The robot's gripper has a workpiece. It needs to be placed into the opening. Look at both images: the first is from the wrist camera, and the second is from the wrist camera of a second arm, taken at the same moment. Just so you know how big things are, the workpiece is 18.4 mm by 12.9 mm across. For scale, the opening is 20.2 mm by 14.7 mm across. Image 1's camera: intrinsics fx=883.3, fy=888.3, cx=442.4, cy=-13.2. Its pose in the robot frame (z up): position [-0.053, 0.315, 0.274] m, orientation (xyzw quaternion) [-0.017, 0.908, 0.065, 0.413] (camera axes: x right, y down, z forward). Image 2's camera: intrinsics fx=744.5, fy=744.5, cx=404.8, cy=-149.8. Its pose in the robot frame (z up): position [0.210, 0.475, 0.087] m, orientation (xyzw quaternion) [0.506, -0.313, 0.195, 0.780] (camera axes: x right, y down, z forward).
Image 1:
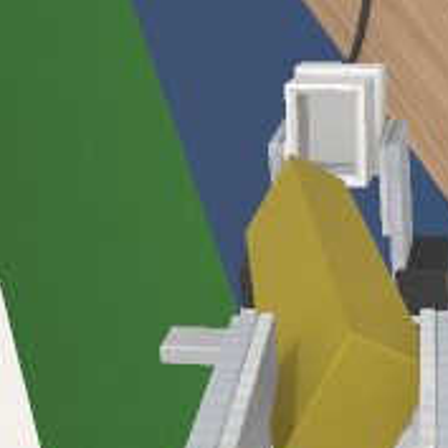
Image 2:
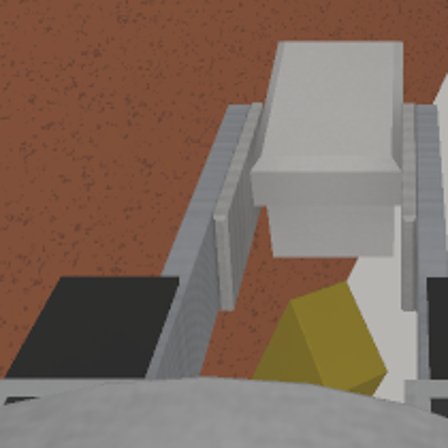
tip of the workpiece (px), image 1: (295, 204)
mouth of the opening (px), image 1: (325, 135)
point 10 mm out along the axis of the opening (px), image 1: (315, 146)
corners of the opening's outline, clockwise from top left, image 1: (294, 94), (354, 95), (355, 177), (296, 175)
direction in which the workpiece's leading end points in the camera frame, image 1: [-0.26, -0.10, 0.96]
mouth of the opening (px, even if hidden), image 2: (339, 191)
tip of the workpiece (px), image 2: (338, 334)
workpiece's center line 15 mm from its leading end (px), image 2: (314, 377)
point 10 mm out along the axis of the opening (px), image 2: (341, 228)
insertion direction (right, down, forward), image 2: [0.00, -0.89, -0.46]
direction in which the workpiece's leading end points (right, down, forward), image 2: [0.35, -0.84, -0.41]
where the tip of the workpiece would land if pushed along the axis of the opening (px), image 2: (330, 224)
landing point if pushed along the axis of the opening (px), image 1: (329, 162)
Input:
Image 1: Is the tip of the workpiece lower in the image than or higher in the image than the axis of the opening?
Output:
lower
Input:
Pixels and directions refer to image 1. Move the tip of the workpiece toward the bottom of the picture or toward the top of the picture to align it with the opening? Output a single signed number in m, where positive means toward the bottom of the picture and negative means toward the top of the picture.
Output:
-0.0065
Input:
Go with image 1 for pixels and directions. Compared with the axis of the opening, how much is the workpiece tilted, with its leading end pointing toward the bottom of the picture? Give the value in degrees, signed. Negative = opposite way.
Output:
-1.2
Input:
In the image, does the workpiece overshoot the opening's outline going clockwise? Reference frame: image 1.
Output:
Yes.
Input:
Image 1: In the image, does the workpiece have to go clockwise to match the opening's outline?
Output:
No.
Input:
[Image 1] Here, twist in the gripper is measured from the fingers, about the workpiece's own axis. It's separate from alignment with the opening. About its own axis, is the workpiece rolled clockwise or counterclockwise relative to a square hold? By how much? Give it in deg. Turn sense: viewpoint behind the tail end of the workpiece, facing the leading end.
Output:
clockwise, 31.6°
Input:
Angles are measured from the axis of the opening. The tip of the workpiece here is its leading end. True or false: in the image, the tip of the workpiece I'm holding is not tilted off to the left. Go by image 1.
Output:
False
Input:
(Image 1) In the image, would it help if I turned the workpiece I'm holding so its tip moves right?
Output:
Yes
